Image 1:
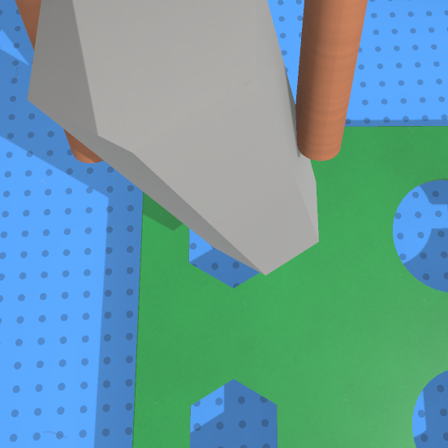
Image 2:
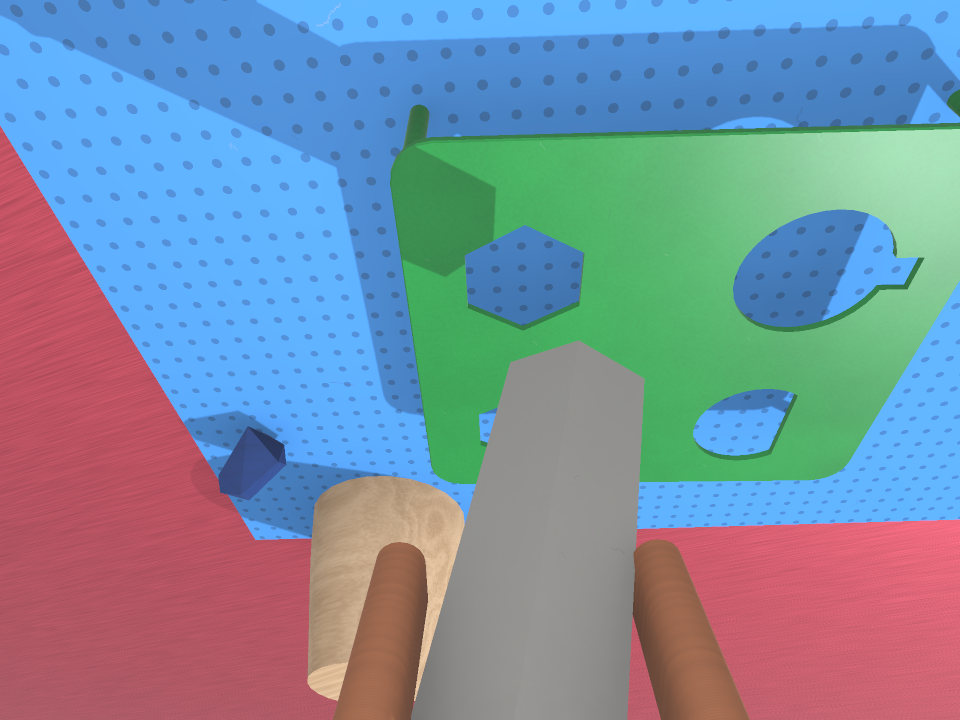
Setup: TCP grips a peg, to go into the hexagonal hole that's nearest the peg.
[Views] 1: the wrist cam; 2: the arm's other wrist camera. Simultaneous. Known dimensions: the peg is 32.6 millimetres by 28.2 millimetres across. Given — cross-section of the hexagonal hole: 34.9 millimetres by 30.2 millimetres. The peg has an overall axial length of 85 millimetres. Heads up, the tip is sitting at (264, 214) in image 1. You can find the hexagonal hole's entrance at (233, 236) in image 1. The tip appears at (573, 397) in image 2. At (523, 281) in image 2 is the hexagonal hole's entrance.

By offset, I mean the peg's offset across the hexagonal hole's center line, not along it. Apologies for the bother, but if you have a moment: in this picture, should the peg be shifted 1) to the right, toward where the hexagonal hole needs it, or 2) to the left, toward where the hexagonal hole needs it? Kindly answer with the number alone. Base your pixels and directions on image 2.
2
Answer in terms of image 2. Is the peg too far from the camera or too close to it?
Too far from the camera, by 1.7 mm.
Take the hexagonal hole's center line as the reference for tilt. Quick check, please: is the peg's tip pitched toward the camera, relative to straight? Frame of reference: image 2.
No
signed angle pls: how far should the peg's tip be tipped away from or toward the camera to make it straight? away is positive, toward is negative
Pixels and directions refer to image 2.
-5.5°
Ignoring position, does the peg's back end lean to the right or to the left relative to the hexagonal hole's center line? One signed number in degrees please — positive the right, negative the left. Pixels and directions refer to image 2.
-11.3
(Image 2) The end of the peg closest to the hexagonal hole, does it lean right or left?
It leans right.
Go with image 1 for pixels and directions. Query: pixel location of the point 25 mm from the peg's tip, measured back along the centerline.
(245, 185)
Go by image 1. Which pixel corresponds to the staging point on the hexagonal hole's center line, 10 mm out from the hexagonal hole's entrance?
(232, 231)
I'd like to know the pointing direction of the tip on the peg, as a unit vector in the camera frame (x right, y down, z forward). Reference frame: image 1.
[0.19, 0.31, 0.93]
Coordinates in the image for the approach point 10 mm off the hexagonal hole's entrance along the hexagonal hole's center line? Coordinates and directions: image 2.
(525, 306)
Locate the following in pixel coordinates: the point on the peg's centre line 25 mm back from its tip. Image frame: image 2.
(559, 487)
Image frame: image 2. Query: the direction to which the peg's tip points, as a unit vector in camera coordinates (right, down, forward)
[0.22, -0.65, 0.73]
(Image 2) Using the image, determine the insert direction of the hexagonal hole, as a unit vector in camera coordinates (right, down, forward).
[0.01, -0.71, 0.70]
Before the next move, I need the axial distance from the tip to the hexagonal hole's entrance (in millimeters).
39.9
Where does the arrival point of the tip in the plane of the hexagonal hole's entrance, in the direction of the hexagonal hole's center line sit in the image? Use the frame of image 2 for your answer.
(560, 283)
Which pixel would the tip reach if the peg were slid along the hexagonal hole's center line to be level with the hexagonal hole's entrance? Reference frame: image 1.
(261, 238)
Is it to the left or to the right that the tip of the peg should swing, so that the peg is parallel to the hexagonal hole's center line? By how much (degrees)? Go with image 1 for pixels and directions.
11.8 degrees left
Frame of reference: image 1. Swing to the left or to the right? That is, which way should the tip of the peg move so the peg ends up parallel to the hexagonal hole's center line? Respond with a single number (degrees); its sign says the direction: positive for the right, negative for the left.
-11.8
